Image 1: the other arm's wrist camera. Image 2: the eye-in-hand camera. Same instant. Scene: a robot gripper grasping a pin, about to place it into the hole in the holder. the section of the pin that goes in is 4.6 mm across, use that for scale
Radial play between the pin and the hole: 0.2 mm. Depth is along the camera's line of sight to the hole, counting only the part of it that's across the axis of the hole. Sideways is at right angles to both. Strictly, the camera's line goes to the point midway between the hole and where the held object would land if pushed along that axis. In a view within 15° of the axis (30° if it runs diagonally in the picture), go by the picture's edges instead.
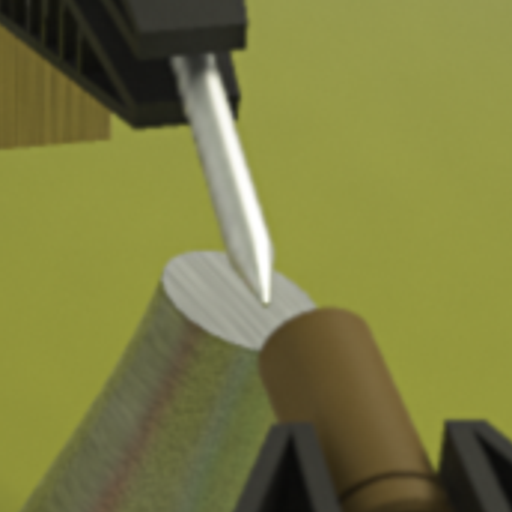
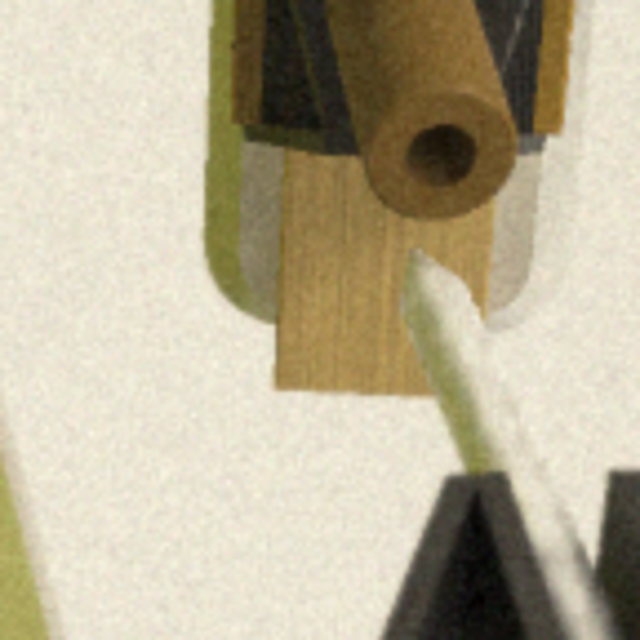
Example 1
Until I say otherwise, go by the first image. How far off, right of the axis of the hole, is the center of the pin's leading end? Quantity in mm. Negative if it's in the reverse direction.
-2.5

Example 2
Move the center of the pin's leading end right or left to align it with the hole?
Right

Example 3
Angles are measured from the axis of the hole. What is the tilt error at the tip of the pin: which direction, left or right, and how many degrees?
Left, 4°

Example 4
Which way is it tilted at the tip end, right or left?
left

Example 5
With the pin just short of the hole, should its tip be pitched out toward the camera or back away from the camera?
Out toward the camera

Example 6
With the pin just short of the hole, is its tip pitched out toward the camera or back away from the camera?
Back away from the camera

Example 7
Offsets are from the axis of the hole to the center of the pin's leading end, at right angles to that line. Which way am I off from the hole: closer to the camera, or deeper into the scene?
Deeper into the scene.
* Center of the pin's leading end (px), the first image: [265, 304]
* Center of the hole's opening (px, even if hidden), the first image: [313, 350]
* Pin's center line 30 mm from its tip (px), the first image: [207, 110]
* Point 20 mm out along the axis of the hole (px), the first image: [257, 218]
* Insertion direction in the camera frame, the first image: [0.16, 0.70, -0.70]
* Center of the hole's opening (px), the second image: [441, 156]
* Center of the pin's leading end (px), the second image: [413, 252]
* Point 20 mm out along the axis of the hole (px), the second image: [484, 306]
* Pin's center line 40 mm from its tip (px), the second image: [558, 592]
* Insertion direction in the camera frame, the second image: [0.00, -0.61, 0.79]
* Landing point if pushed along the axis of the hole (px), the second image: [392, 174]
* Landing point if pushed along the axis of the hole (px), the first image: [295, 378]

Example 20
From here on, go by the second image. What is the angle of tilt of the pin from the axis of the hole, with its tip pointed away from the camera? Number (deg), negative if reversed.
1

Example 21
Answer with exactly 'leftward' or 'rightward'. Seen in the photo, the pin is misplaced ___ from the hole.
leftward

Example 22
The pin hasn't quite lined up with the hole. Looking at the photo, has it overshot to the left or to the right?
It has overshot to the left.
